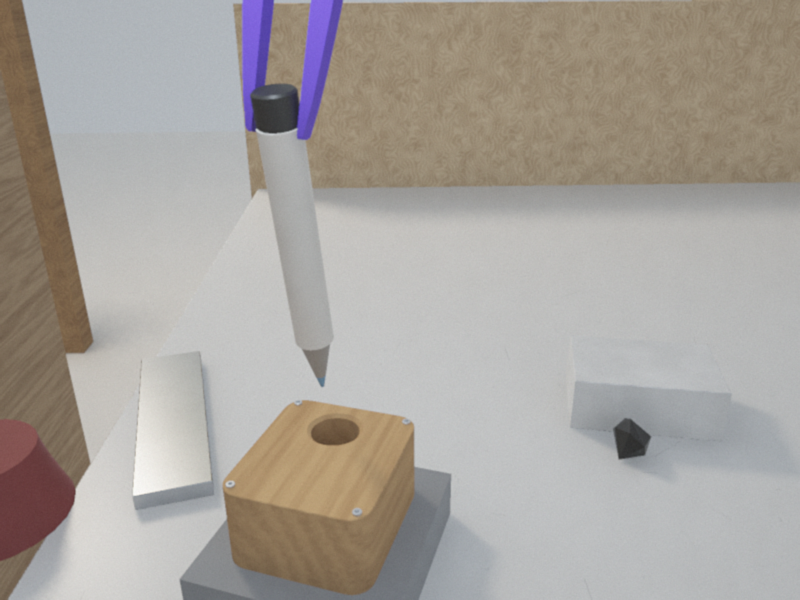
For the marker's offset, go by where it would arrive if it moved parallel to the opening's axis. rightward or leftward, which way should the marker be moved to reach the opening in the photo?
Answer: rightward
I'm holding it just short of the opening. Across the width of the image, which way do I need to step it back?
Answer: To the right.
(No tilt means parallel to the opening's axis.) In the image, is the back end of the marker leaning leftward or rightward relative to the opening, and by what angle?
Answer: Leftward, 5°
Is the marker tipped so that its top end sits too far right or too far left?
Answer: left
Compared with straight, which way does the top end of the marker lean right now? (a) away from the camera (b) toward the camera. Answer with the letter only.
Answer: b
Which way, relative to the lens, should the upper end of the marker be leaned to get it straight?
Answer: Away from the lens
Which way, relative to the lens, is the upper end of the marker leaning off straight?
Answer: Toward the lens
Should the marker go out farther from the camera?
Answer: No
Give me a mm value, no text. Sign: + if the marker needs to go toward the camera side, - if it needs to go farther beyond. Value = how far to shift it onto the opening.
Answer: 4
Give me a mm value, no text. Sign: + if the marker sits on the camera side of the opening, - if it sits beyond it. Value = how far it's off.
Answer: -4
